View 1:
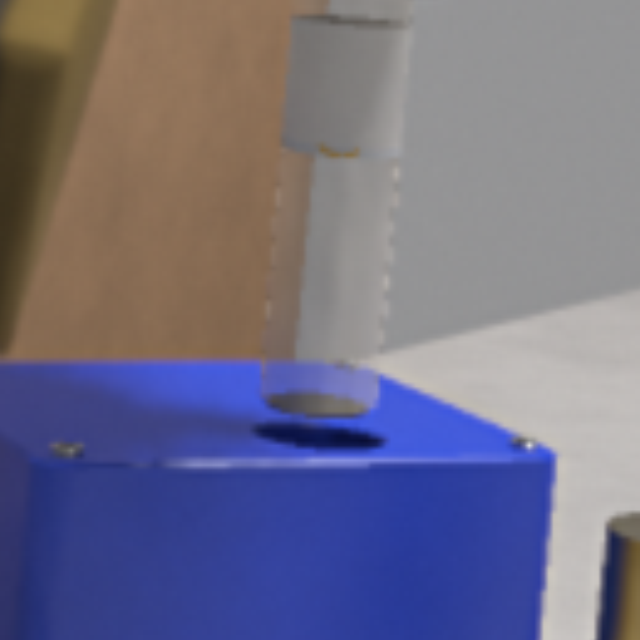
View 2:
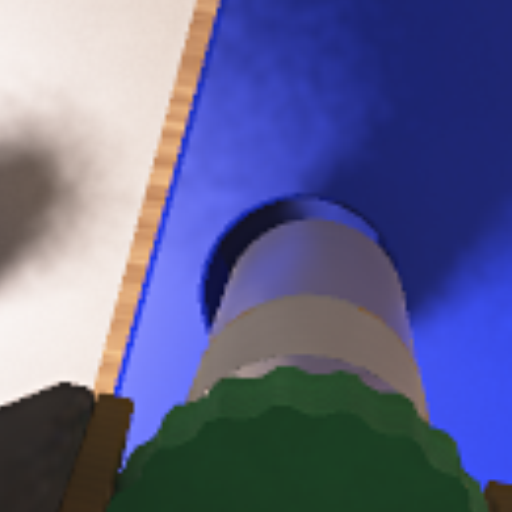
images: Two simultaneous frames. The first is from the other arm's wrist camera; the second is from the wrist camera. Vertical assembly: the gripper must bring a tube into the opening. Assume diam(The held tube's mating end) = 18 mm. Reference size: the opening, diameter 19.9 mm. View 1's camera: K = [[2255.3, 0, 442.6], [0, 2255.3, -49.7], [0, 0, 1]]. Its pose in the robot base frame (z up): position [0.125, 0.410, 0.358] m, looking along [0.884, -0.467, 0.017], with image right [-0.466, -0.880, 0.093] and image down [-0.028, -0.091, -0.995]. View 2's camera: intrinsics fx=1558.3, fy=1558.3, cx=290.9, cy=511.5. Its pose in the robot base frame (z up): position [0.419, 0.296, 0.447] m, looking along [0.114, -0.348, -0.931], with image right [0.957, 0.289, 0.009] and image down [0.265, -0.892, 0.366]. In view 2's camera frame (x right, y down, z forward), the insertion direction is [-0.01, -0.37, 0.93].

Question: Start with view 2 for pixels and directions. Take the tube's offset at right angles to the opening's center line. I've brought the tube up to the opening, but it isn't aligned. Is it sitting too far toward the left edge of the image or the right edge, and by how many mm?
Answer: The right edge, 1.3 mm
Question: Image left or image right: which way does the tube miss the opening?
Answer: Image right
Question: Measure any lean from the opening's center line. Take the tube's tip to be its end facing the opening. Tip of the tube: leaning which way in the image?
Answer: Right
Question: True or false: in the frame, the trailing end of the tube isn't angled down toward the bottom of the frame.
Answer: True
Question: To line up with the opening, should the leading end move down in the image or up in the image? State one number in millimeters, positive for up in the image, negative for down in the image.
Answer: 0.1
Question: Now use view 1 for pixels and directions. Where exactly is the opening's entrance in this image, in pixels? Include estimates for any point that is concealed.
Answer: (319, 435)
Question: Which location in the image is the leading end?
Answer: (317, 405)
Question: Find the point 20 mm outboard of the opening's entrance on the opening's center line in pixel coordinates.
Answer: (332, 302)
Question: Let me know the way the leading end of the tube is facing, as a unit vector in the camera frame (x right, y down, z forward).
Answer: [-0.09, 1.00, 0.04]
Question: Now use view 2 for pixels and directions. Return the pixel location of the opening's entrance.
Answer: (301, 295)
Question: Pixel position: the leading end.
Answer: (314, 307)
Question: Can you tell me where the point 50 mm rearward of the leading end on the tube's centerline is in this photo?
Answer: (304, 452)
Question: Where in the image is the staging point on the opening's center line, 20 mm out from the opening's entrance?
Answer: (304, 347)
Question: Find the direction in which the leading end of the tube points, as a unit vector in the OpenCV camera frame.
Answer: [0.03, -0.33, 0.94]
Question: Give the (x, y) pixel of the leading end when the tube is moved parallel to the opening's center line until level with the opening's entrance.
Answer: (313, 297)
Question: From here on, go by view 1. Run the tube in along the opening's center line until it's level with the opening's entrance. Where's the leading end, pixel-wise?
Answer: (314, 433)
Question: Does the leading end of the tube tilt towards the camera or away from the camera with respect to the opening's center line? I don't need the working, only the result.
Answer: away
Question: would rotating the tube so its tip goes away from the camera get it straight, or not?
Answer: no
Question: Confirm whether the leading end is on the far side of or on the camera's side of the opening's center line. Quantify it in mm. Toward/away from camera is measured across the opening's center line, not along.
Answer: far side, 1.0 mm
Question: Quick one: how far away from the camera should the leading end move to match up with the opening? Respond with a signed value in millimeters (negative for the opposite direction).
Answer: -1.0
